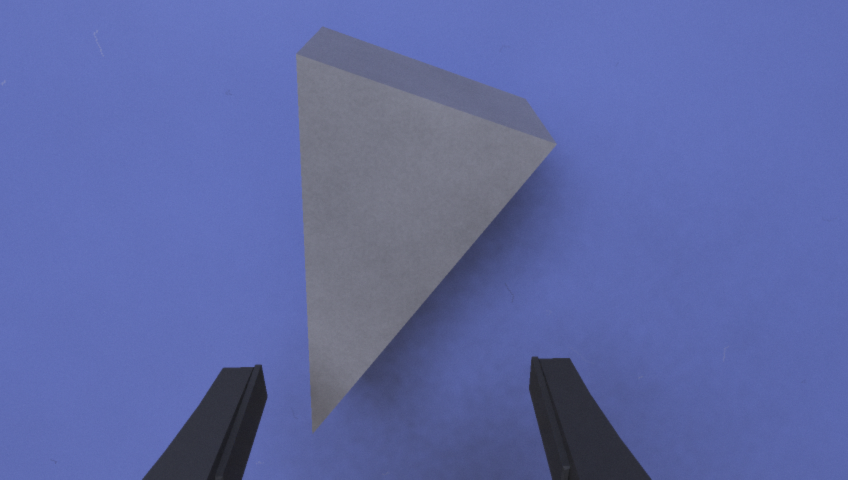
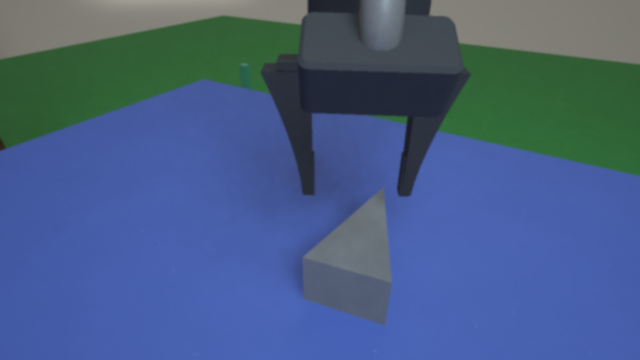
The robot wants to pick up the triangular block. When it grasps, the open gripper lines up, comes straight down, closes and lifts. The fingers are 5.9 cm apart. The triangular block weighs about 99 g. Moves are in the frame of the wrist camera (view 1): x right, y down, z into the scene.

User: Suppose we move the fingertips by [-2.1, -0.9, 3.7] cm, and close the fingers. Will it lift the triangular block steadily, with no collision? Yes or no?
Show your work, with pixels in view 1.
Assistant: Open fingertips: [227, 317] and [434, 311]
Their height above the table: 2.0 cm
Way in: clear.
The fingers overlap it by 1.9 cm from their tips.
Width at the pads: 2.1 cm
Once gripped, the pads press on it about 15° from head-on.
Weight: about 99 g
Center of mass: [386, 201], 3.6 cm horizontally from the middle of where it's gripped
The pads can hold that.
Answer: Yes

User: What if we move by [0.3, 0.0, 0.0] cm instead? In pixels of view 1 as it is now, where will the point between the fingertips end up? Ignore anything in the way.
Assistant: [410, 376]

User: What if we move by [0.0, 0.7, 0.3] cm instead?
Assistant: [398, 403]

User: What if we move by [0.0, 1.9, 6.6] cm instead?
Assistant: [406, 388]

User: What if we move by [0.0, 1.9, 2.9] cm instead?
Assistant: [402, 421]

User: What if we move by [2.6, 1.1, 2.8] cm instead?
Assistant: [498, 390]

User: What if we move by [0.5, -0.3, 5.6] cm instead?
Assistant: [422, 325]
